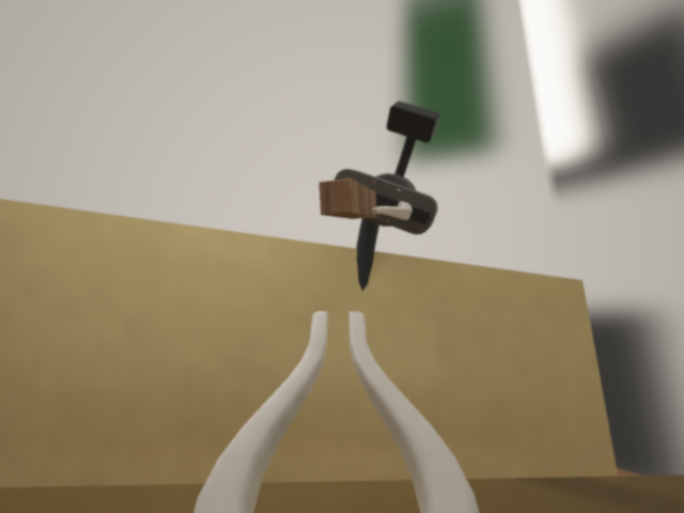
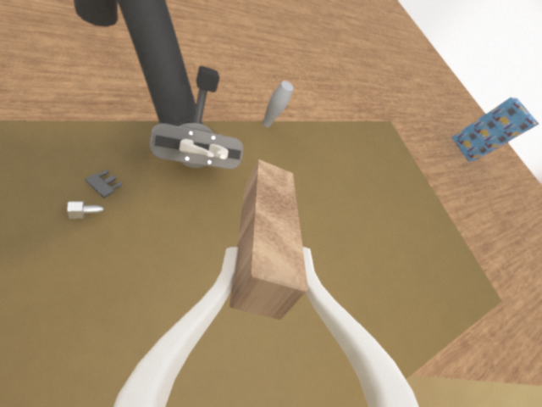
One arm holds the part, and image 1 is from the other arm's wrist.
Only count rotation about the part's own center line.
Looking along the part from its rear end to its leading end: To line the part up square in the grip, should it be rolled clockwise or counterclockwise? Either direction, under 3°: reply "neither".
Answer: Counterclockwise
